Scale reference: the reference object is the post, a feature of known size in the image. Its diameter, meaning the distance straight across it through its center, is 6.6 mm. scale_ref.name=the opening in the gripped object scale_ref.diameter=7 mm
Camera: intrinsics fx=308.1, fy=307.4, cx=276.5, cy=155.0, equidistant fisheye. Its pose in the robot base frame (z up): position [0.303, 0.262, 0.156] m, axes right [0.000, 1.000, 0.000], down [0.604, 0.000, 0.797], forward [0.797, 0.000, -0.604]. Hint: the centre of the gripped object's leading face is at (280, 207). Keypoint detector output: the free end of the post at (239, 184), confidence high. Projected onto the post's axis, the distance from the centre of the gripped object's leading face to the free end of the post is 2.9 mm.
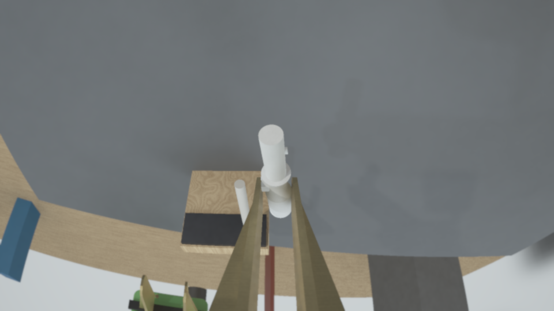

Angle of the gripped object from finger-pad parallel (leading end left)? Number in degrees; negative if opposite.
-3
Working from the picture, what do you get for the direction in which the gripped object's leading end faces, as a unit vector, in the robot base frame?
[0.99, 0.06, -0.11]
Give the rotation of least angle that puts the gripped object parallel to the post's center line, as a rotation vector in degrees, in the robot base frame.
[0, -6, -3]
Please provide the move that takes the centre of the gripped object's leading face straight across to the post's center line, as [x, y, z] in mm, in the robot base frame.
[0.0, -24.8, -17.4]
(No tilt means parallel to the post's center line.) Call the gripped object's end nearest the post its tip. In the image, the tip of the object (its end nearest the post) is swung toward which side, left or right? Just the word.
right
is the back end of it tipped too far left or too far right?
left
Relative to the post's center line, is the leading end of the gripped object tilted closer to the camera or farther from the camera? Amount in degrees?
farther, 6 degrees
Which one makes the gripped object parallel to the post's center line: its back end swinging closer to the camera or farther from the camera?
farther
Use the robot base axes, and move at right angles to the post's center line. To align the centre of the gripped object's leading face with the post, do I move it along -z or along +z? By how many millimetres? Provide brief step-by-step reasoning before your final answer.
Move right ≈ -22.7 mm, along [0.00, 0.99, -0.11]
Move farther from the camera ≈ 20.1 mm, along [0.00, -0.11, -0.99]
z: -22.7 × -0.11 + 20.1 × -0.99 = -17.4 mm
Final answer: -z, 17.4 mm
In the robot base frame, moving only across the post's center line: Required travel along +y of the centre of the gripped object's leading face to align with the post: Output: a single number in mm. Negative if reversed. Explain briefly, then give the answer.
Move right ≈ -22.7 mm, along [0.00, 0.99, -0.11]
Move farther from the camera ≈ 20.1 mm, along [0.00, -0.11, -0.99]
y: -22.7 × 0.99 + 20.1 × -0.11 = -24.7 mm
Final answer: -24.7
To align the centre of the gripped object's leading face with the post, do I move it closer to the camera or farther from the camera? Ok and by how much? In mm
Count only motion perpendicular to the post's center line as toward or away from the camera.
farther, 20.1 mm
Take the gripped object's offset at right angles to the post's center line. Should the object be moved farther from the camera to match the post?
Yes
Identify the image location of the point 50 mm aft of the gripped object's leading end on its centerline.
(274, 164)
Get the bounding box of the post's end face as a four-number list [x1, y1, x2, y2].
[234, 179, 244, 188]
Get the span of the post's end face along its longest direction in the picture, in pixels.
11 px
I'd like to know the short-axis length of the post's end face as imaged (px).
9 px
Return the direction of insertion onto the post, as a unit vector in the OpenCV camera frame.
[0.00, 0.60, 0.80]
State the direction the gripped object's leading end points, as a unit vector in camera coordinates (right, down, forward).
[0.06, 0.52, 0.86]
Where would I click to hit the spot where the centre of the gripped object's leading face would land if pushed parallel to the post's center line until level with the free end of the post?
(280, 209)
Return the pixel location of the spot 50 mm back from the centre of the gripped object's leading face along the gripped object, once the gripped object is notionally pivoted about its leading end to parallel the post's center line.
(281, 153)
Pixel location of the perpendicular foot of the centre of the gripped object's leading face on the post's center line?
(239, 181)
